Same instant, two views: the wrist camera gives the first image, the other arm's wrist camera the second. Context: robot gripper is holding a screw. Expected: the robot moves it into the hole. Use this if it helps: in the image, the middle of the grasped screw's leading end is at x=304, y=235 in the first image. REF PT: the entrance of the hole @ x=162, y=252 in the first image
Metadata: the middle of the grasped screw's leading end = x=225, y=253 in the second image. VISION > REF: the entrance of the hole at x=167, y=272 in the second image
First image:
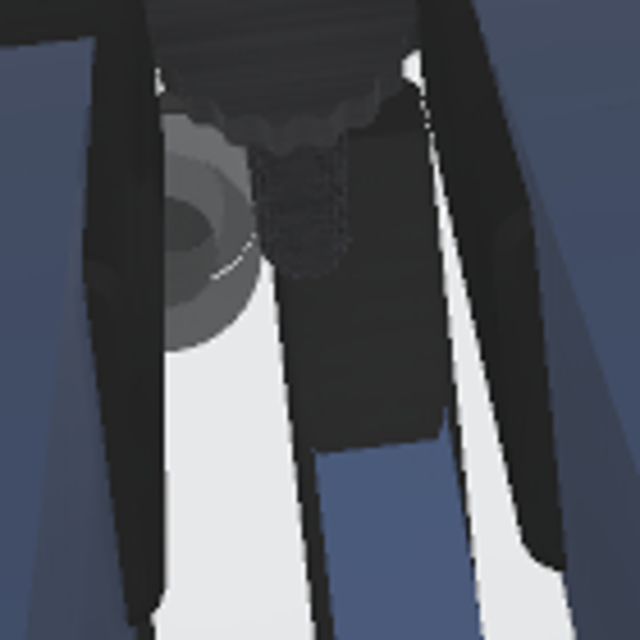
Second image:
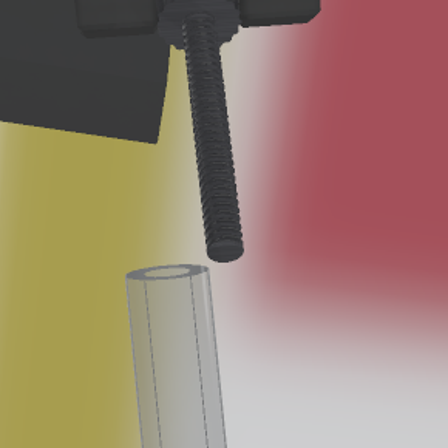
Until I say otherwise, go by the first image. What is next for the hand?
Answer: Swing the screw's rear end 2° right and 21° down in the image, pivoting on its tip. Move the screw 6.1 mm left and 0.8 mm down in the image. Then guide it straight in.
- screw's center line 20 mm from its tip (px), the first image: x=291, y=102
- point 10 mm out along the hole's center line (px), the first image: x=155, y=281
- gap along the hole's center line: 1.4 mm
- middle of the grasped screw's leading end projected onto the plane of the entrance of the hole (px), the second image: x=227, y=267
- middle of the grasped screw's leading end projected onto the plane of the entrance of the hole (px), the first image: x=303, y=232
